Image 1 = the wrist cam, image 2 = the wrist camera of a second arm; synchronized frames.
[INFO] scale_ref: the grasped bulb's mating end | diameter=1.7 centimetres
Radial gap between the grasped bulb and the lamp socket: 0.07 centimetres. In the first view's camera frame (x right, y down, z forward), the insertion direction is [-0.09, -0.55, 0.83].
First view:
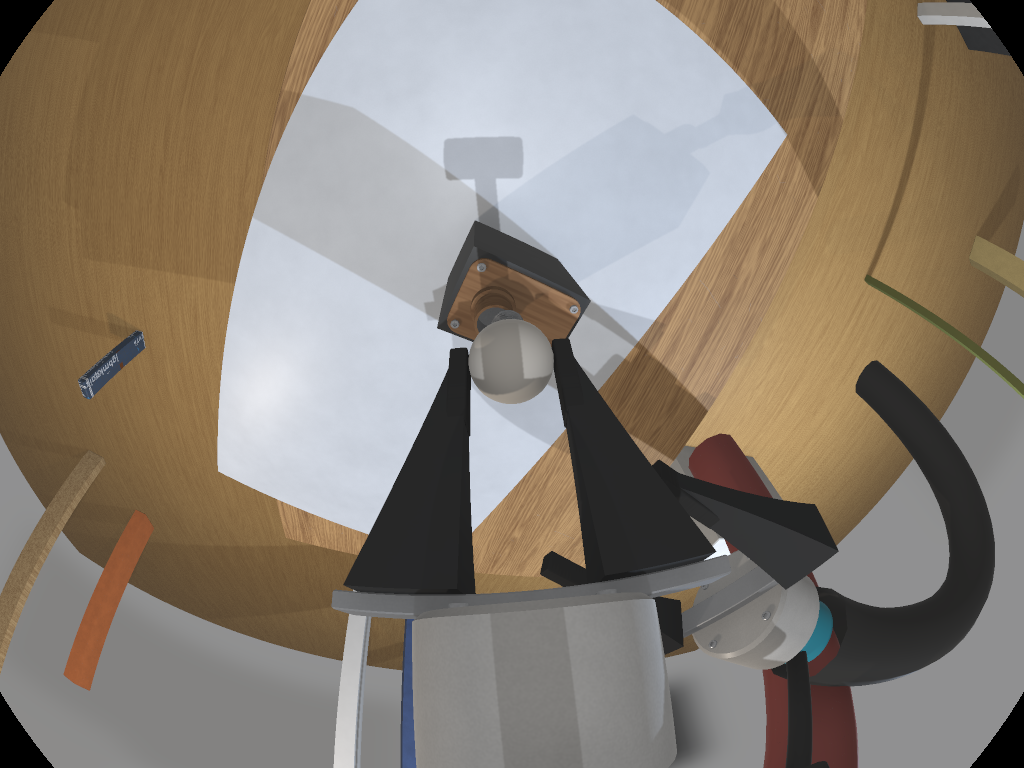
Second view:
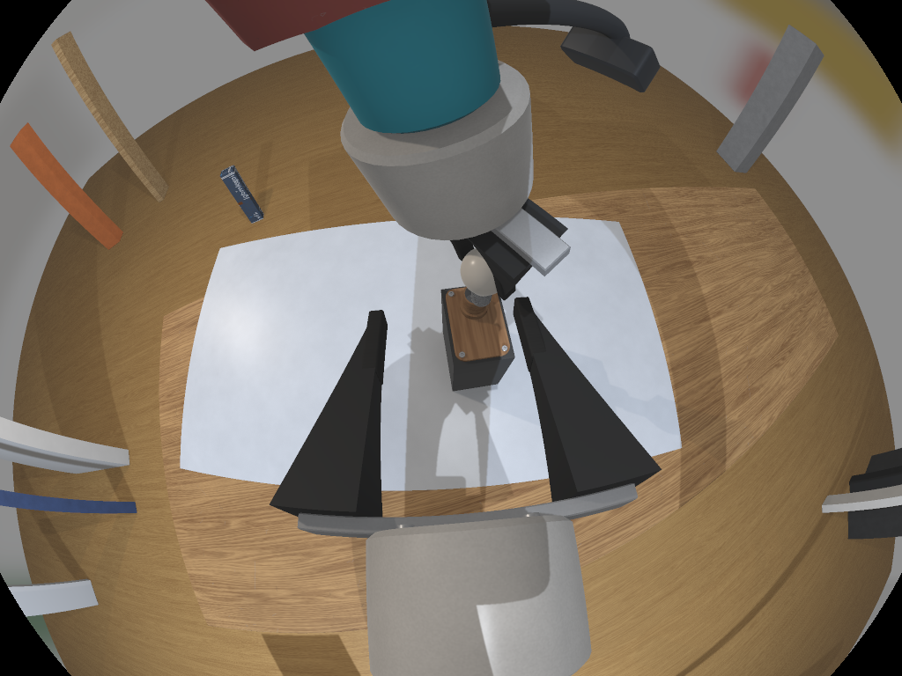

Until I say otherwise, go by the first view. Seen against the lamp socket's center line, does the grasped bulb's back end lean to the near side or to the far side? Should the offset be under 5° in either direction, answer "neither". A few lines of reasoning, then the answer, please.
If it were straight, the grasped bulb would be seen about 25° from end-on
It's seen about 24° from end-on
Its back end leans 25 - 24 = 1° to the near side, so its leading end points to the far side
Final answer: neither

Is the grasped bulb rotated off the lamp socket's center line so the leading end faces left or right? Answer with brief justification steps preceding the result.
Leading end at (507, 324)
50 mm back along its center line: (512, 376)
If it were straight, that would be at (518, 378)
The difference has a component of 5.2 px left
At about 2.6 px/mm, that's 5.2 / 2.6 = 2.0 mm
Its back end leans asin(2.0 / 50) = 2° that way, so its leading end points right
Final answer: right
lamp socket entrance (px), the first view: (495, 324)
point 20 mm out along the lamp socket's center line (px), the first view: (497, 342)
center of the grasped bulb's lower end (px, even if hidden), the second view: (481, 298)
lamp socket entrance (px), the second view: (476, 293)
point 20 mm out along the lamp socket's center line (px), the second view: (478, 281)
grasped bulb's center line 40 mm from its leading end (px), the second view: (485, 269)
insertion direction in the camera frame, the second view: [-0.01, 0.36, 0.93]
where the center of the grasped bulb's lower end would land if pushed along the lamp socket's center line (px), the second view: (480, 299)
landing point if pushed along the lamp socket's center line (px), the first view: (507, 323)

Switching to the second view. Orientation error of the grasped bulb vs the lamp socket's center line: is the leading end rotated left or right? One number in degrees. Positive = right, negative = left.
+1

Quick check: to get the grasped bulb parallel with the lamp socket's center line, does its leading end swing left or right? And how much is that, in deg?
left, 1°
